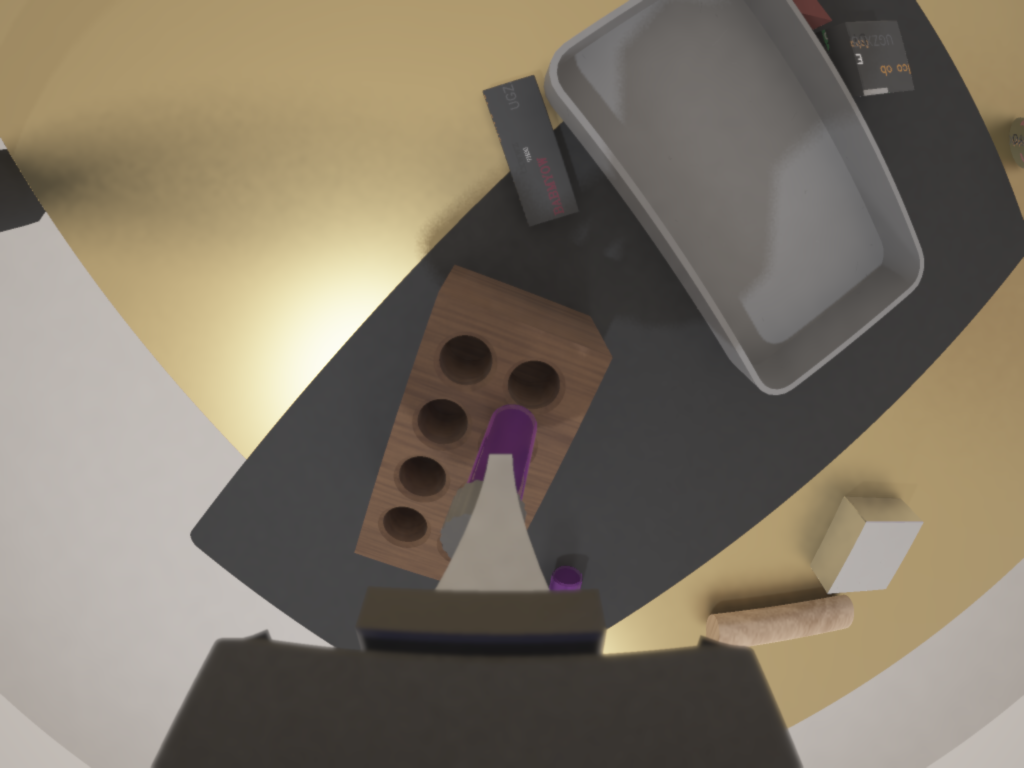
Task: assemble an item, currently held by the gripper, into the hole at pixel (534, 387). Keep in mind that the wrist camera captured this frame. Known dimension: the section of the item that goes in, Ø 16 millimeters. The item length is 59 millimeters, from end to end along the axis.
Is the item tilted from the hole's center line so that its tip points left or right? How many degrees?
Right, 9°

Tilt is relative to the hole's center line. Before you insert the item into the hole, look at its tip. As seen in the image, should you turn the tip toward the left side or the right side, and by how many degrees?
The left side, 9 degrees

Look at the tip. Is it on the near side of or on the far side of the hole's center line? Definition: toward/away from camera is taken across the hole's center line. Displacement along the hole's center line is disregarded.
Far side

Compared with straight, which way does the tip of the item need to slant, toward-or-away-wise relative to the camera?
Away from the camera

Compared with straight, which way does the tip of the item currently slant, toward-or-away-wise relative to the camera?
Toward the camera
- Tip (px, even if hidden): (513, 423)
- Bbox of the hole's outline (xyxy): [507, 362, 560, 411]
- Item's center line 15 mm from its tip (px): (507, 447)
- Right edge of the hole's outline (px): (560, 385)
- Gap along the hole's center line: 1.3 mm
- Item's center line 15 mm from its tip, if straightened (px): (514, 445)
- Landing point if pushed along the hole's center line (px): (513, 422)
